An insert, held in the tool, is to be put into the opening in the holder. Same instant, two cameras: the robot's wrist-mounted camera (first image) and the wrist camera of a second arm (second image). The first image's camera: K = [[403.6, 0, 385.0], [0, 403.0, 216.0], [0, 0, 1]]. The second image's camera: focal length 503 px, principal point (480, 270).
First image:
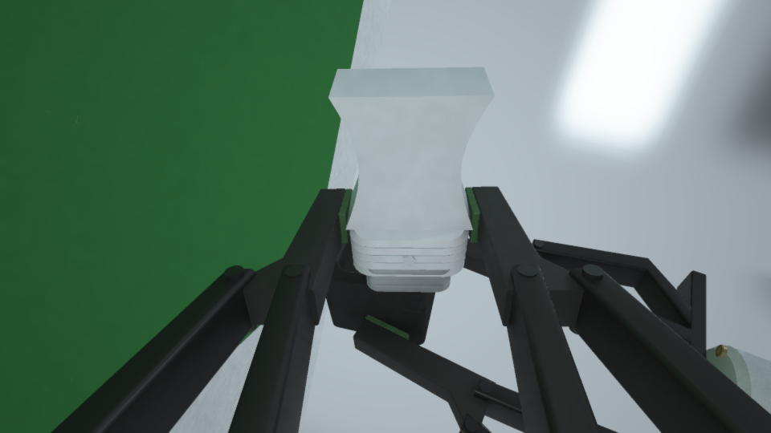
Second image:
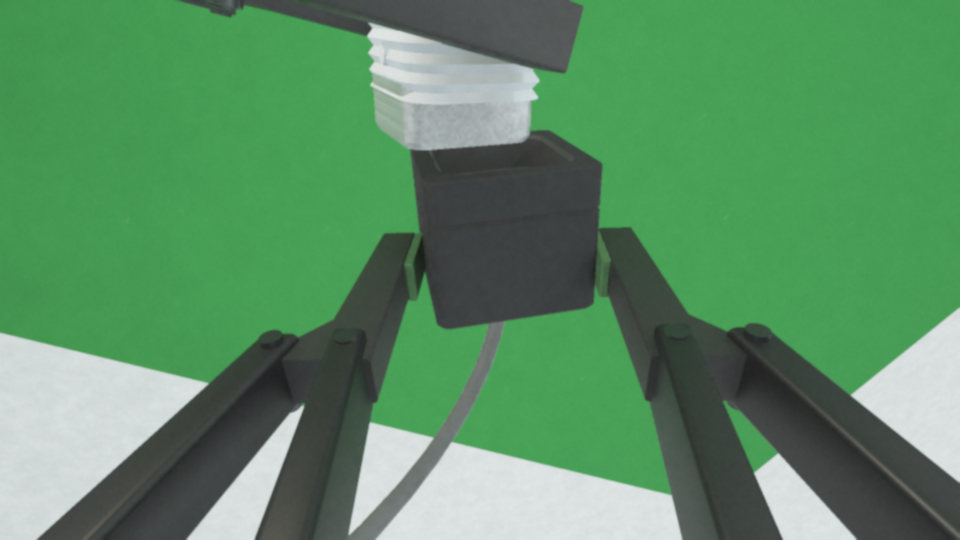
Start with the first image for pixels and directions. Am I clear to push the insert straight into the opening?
Not yet. Swing the insert's tail end 4.1° nearer to the camera, pivoting on its tip. Roll it 13.3° clockwise, as seen from its tail end. Move the insert 9.2 mm to the left and 17.5 mm further from the camera. Then push it straight in.
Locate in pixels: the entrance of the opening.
(384, 243)
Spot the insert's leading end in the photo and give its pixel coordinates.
(408, 262)
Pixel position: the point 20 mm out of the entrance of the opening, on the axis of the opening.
(381, 211)
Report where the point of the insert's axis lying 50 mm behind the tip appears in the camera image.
(409, 150)
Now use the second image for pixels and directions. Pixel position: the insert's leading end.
(449, 133)
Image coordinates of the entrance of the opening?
(496, 152)
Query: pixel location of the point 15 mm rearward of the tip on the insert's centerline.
(449, 65)
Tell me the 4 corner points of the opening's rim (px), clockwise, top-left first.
(429, 144), (536, 134), (576, 161), (444, 175)
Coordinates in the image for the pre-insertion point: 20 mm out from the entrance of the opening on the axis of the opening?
(493, 74)
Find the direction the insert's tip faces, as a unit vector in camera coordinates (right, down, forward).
[-0.02, 0.89, 0.45]
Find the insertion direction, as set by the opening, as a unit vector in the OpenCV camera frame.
[0.05, 0.89, 0.46]
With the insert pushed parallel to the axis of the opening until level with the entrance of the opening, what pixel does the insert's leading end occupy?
(452, 170)
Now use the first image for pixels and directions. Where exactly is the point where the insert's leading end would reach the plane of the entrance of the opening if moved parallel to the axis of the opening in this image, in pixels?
(408, 276)
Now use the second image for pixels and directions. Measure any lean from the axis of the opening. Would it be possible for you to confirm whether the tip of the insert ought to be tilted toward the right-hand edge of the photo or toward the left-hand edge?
It ought to be tilted toward the right-hand edge.
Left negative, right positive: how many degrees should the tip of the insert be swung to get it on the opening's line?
4.2°
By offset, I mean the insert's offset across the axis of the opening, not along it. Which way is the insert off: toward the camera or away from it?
Toward the camera, 16.0 mm.
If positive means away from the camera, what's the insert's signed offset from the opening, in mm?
-16.0 mm
